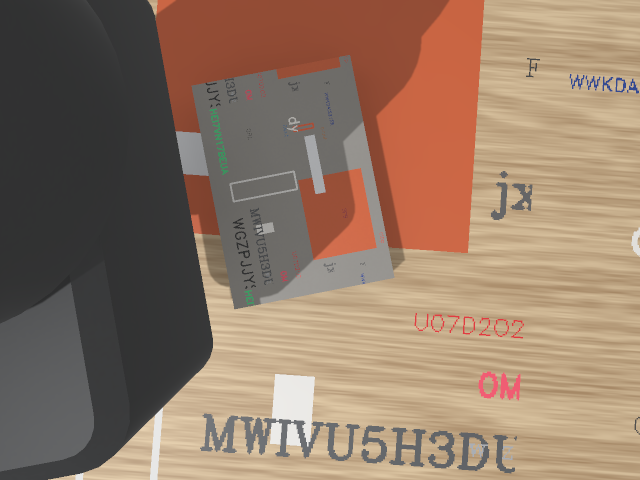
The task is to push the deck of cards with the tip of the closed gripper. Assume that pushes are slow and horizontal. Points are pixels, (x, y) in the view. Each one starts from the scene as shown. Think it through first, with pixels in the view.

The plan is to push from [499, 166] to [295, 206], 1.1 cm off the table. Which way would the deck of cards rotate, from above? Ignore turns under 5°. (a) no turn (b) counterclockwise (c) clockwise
Center of mass: [293, 184]
Looking along the push, its line passes 0.8 cm left of the center of mass.
Pushing on the left turns it clockwise.
Answer: c

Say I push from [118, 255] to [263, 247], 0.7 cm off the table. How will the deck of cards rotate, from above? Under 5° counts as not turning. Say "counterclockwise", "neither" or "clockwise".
Center of mass: [293, 184]
Looking along the push, its line passes 2.3 cm right of the center of mass.
Pushing on the right turns it counterclockwise.
Answer: counterclockwise
